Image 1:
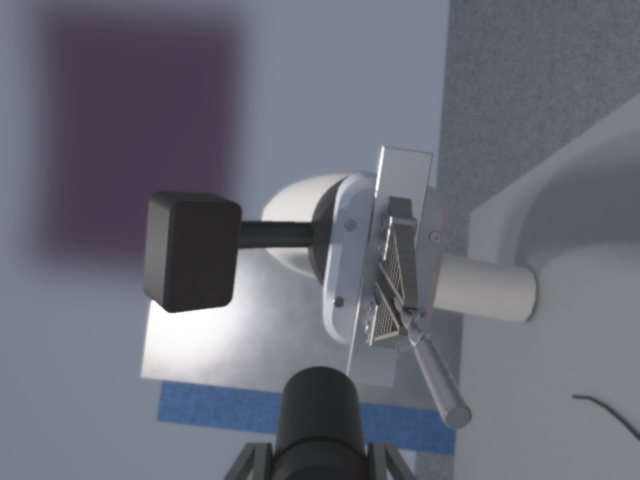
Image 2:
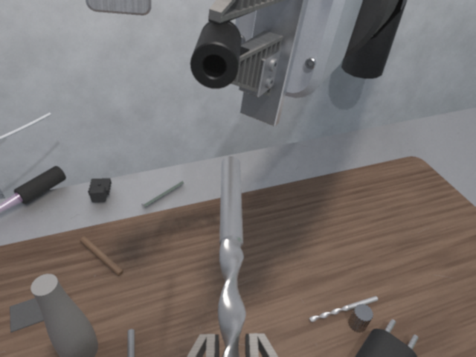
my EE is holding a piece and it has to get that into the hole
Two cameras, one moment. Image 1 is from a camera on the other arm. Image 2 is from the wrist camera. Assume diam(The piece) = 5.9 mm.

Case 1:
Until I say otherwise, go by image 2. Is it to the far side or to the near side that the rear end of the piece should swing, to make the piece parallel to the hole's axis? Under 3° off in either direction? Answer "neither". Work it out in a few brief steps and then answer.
Leading end at (230, 162)
50 mm back along its center line: (231, 306)
If it were straight, that would be at (216, 303)
The difference has a component of 1.8 px to the far side
At about 2.69 px/mm, that's 1.8 / 2.69 = 0.7 mm
Its rear end leans asin(0.7 / 50) = 1° that way, so its leading end points to the near side
So: neither

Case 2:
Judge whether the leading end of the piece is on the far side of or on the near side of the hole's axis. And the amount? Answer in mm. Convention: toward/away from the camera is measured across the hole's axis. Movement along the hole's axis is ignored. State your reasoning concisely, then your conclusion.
Image 2: leading end at (230, 162), hole at (214, 66)
Image 1: leading end at (457, 418), hole at (319, 399)
Let g be the gap along the axis, d the offset away from image 2's camera, and s the offset to the right in image 2
s ≈ 9.2 mm
In image 2 it looks 26.6 mm out along the axis: 0.39 g + 0.92 d - 0.1 s = 26.6
In image 1 it looks -3.5 mm out along the axis: 0.54 g + 0.02 d - 0.84 s = -3.5
Solving: g = 6.8 mm, d = 27.0 mm
So: far side, 27.0 mm
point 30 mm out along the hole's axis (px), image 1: (319, 327)
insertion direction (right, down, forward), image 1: [0.00, 0.26, -0.97]
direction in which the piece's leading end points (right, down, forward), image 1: [-0.01, 0.19, -0.98]
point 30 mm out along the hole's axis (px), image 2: (201, 120)
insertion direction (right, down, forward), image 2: [0.04, -0.63, 0.78]
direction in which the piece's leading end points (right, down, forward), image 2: [-0.02, -0.64, 0.76]
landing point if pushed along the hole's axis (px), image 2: (232, 149)
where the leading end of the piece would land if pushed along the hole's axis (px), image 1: (468, 441)

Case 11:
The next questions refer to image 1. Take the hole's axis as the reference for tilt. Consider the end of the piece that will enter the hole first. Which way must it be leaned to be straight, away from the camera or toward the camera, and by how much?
Away from the camera, 4°

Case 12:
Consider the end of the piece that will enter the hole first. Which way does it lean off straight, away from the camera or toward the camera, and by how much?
Toward the camera, 4°

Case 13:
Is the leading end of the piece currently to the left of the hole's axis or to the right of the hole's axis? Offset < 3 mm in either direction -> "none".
right

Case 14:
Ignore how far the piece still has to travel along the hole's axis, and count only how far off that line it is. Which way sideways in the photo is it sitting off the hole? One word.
right
